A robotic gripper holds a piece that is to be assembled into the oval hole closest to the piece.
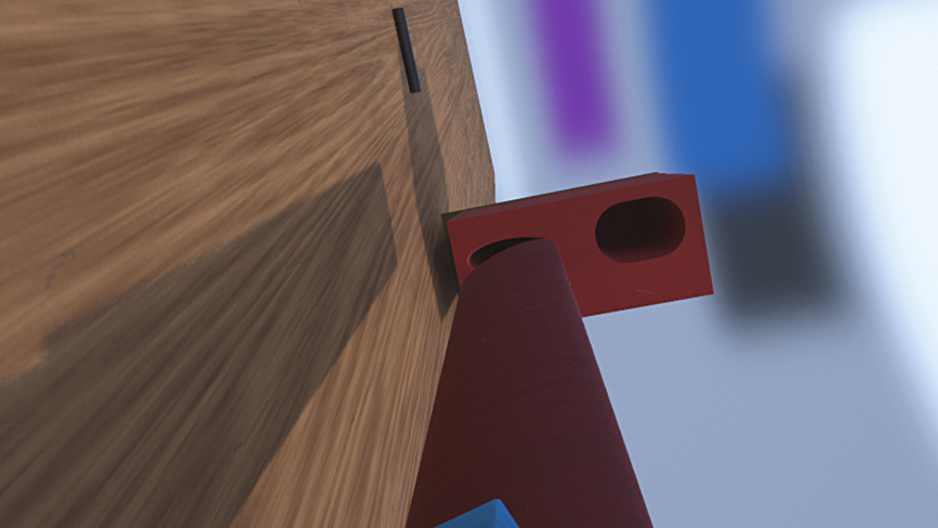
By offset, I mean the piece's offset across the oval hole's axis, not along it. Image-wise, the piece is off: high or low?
High
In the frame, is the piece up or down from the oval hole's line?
It's up from the line in the frame.
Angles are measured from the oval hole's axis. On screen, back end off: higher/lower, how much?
Lower, 8°
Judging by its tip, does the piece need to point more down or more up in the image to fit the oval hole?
down
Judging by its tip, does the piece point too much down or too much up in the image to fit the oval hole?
up
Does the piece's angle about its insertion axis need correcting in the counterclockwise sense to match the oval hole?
No.
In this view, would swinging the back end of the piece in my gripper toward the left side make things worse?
No
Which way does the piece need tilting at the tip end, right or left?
Right
